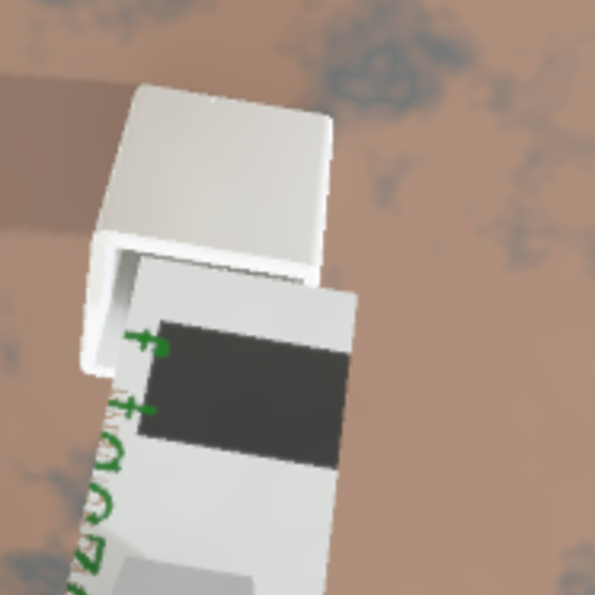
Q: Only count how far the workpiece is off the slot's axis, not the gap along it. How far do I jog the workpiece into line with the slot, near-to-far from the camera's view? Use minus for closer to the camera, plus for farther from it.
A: +11.6 mm
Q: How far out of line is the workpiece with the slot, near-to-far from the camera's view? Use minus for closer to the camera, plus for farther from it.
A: -11.6 mm
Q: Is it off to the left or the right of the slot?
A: right
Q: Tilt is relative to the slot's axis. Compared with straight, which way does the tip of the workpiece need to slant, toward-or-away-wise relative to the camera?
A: Away from the camera
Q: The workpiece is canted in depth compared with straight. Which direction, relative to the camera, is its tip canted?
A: Toward the camera
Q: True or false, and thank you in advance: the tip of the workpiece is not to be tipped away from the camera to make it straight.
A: False
